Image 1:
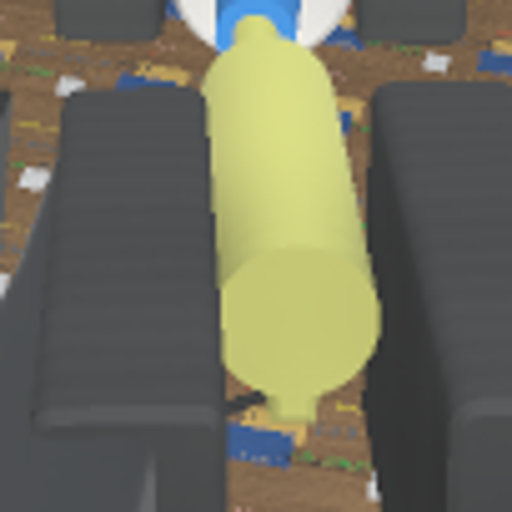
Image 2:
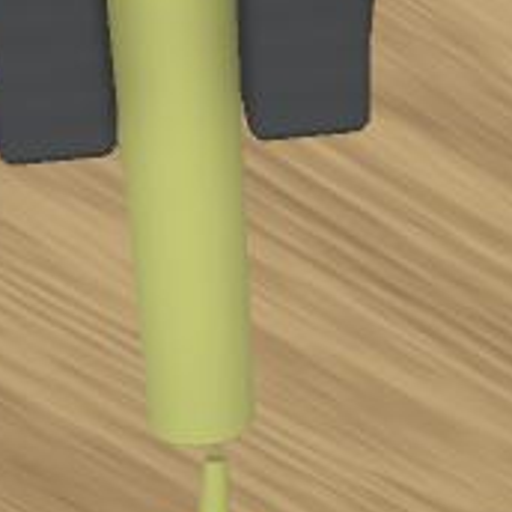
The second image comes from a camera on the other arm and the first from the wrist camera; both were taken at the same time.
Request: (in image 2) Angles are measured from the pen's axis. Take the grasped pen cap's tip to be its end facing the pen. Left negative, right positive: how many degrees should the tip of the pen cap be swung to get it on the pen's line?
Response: -5°

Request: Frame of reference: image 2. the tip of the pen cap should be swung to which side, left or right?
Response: left

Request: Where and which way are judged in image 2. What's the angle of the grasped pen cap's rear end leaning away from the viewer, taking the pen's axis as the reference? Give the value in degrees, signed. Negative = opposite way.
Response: -5

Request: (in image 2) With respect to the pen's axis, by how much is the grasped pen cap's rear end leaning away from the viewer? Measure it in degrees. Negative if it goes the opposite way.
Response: -5
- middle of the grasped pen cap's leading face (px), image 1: (266, 99)
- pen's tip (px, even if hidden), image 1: (250, 79)
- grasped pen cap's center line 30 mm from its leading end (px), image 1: (292, 294)
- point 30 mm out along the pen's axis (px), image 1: (226, 305)
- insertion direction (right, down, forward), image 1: [0.08, -0.52, 0.85]
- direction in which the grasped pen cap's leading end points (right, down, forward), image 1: [0.00, -0.45, 0.89]
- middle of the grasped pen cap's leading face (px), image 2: (202, 423)
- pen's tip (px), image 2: (215, 458)
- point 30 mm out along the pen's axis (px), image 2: (224, 64)
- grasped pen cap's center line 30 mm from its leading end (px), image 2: (173, 22)
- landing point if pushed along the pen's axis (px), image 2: (201, 459)
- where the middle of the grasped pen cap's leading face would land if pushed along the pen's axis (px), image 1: (268, 79)

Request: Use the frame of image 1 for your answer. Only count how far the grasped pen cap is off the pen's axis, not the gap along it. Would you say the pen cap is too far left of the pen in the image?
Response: No

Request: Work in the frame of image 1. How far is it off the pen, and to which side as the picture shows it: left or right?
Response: 1.2 mm to the right
